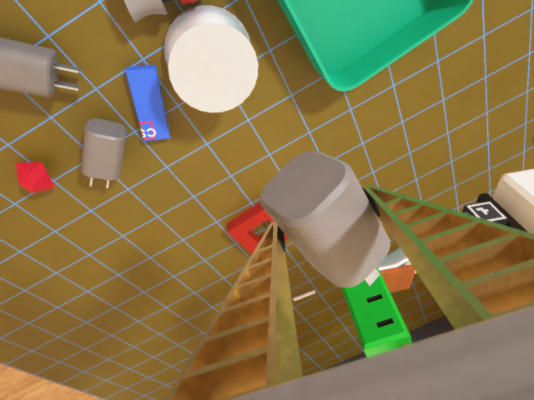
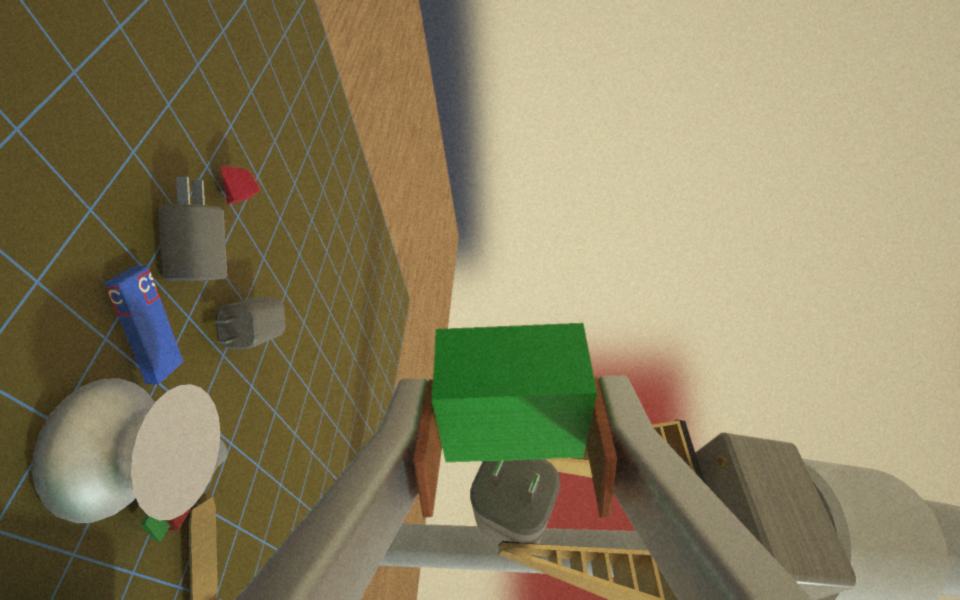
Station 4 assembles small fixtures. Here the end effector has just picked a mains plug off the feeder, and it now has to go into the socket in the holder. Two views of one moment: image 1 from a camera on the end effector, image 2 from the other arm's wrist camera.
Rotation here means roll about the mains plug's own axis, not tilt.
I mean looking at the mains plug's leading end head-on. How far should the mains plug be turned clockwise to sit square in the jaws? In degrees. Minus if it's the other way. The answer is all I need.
-26.8

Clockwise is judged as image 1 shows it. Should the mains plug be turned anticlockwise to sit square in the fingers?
no

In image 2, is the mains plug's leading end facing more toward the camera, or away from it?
toward

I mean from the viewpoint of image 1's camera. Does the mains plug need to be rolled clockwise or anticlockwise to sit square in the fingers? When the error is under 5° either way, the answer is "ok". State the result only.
clockwise
